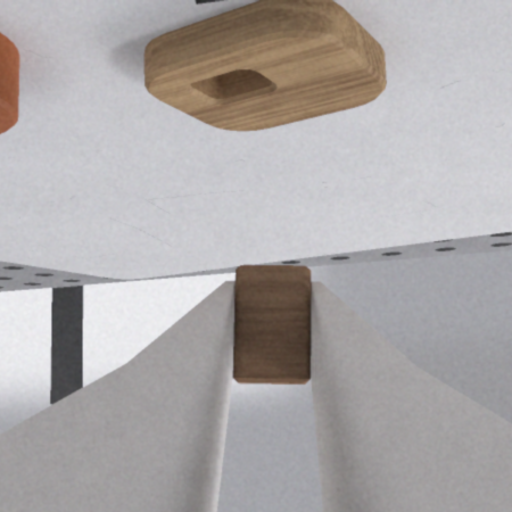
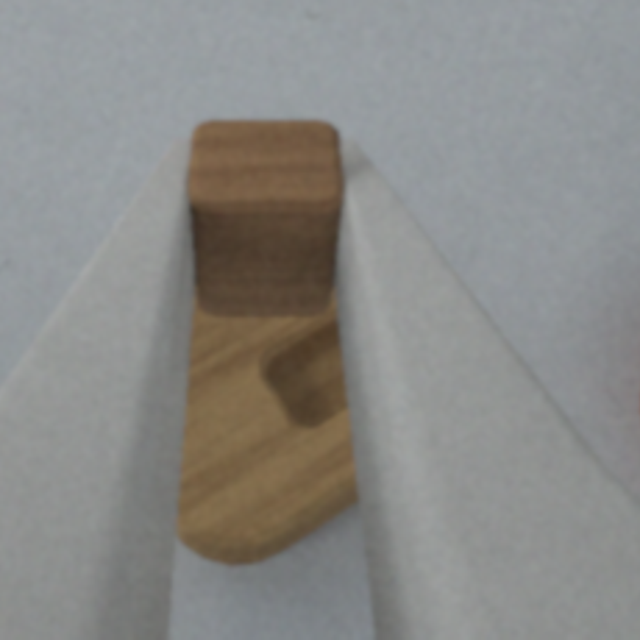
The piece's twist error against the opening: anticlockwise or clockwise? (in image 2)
The twist error is clockwise.

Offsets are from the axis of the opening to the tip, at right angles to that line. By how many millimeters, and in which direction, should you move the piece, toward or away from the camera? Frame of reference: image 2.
9.4 mm away from the camera

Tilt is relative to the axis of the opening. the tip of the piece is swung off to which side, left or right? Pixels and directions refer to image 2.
left

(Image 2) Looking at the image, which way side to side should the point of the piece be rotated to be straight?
Right

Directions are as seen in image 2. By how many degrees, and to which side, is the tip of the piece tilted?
2.7° to the left

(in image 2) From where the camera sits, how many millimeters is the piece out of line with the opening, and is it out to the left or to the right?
7.6 mm, to the left

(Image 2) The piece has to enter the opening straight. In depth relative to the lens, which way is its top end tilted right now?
Toward the lens

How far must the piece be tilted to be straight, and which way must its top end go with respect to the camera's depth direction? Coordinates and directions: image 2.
1.8 degrees, top end away from the camera
